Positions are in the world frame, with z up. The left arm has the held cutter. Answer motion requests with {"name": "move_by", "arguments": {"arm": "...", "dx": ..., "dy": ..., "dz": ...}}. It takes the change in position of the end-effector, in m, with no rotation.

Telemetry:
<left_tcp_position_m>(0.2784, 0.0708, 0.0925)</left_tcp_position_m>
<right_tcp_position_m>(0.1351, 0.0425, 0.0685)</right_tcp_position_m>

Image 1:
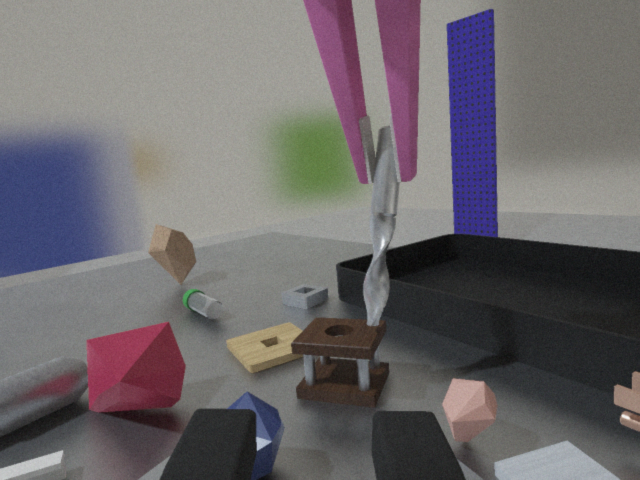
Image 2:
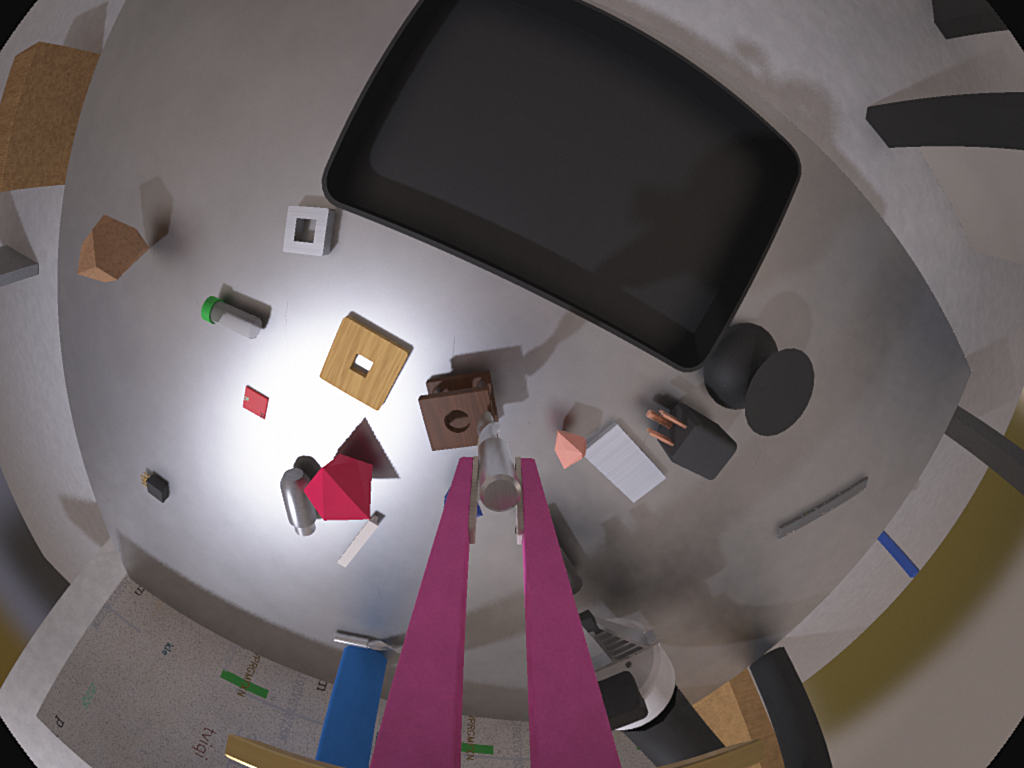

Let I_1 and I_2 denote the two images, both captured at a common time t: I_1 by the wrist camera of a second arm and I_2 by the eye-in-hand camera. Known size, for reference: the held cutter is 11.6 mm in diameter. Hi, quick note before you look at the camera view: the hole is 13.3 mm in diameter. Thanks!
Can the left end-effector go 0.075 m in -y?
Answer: {"name": "move_by", "arguments": {"arm": "left", "dx": 0.0000, "dy": -0.0750, "dz": 0.0000}}
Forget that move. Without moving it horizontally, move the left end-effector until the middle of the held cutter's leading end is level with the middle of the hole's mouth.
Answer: {"name": "move_by", "arguments": {"arm": "left", "dx": 0.0000, "dy": 0.0000, "dz": -0.0041}}
